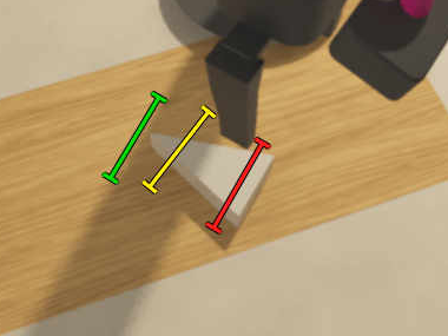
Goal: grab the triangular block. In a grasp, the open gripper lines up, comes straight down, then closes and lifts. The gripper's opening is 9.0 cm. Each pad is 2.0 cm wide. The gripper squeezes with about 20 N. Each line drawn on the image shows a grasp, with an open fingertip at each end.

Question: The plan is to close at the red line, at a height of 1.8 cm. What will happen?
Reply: It's held firmly, and lifts cleanly.
